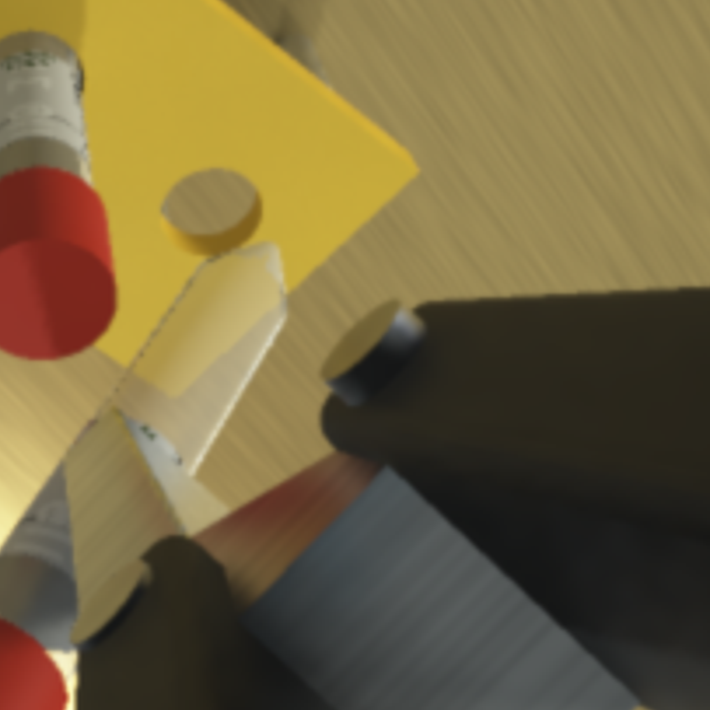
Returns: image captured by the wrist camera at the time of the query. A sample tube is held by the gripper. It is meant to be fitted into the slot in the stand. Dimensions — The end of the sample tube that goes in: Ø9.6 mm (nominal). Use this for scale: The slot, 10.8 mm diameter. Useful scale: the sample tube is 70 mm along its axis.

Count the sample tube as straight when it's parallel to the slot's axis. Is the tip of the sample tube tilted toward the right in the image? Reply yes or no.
yes
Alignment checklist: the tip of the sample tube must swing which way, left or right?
left
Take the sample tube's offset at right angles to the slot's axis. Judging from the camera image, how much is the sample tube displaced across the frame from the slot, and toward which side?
4.5 mm toward the right
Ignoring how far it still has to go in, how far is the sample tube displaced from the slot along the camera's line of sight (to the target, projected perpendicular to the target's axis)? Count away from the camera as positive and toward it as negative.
-0.9 mm
